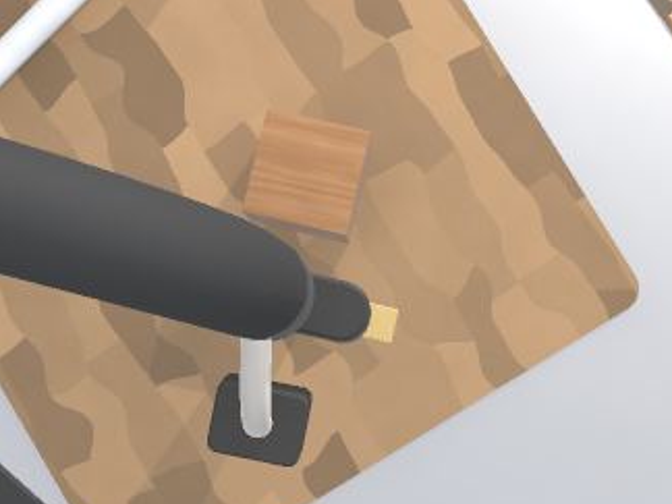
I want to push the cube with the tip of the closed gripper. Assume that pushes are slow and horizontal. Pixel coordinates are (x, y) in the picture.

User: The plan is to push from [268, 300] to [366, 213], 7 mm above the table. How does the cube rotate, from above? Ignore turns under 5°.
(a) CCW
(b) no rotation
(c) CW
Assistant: a
